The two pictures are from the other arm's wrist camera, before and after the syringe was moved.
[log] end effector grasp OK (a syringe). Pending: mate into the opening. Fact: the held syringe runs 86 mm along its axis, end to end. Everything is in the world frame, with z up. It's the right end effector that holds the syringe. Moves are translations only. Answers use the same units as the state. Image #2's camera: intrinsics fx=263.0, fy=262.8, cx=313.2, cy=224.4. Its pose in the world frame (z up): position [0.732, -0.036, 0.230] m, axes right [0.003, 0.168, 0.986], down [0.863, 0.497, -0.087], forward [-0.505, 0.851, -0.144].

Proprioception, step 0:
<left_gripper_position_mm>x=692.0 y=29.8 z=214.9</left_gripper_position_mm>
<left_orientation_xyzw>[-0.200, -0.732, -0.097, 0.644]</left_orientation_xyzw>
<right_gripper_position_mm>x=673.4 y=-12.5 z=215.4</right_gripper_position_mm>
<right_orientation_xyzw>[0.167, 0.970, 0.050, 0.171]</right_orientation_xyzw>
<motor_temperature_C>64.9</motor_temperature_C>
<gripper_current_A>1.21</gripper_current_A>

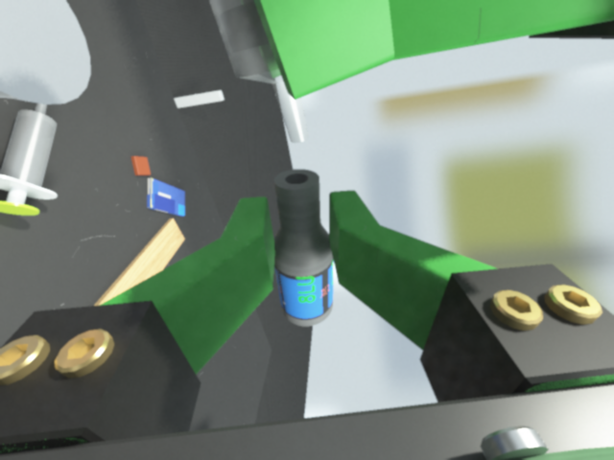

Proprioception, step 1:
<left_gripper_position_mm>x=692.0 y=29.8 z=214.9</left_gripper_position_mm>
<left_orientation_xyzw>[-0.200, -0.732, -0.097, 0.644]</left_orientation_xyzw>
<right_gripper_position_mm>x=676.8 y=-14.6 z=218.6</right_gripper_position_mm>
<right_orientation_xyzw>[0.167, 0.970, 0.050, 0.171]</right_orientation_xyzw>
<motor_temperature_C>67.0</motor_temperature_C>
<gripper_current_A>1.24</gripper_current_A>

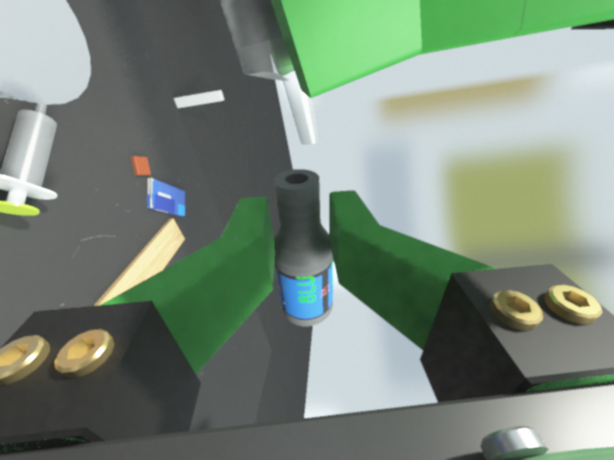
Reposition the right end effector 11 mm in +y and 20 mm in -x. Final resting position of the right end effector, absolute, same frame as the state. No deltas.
x=656.8 y=-3.6 z=218.6
